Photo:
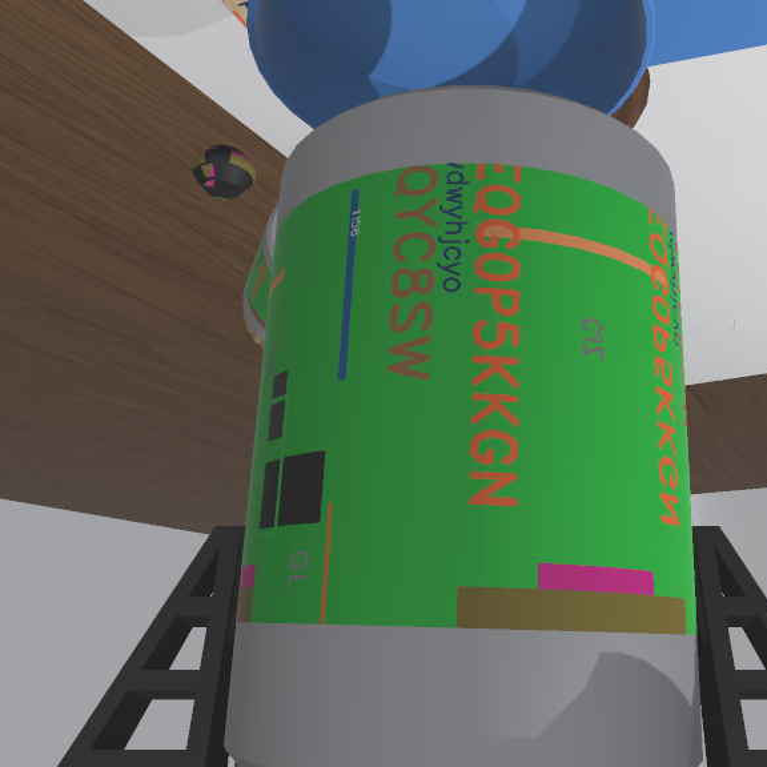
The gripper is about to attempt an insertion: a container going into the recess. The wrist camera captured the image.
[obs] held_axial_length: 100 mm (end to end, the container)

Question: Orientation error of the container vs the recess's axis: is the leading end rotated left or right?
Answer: Right
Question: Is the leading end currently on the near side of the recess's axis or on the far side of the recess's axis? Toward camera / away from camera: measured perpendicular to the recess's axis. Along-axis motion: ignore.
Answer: Far side
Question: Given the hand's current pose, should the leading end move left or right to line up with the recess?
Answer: Left
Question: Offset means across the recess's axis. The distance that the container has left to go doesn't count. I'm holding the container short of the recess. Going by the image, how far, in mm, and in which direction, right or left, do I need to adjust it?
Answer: 4 mm, left
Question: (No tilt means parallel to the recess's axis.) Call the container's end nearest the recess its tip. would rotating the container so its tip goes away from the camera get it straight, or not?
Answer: yes
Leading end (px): (477, 197)
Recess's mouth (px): (451, 58)
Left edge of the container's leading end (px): (298, 193)
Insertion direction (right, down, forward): [0.00, -0.95, 0.32]
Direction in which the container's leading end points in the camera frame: [0.03, -0.96, 0.28]
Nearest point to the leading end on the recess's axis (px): (450, 179)
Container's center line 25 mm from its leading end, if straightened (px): (477, 334)
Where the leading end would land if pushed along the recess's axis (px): (476, 79)
